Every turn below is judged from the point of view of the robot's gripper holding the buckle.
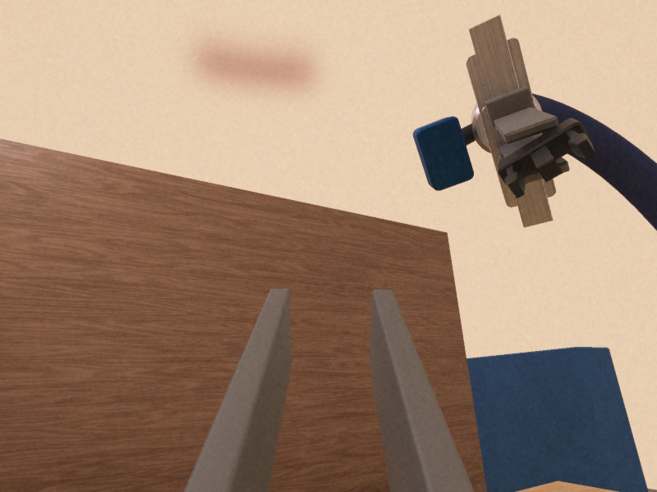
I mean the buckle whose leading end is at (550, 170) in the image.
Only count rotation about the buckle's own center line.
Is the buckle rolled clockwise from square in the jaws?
yes
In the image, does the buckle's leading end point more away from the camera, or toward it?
toward
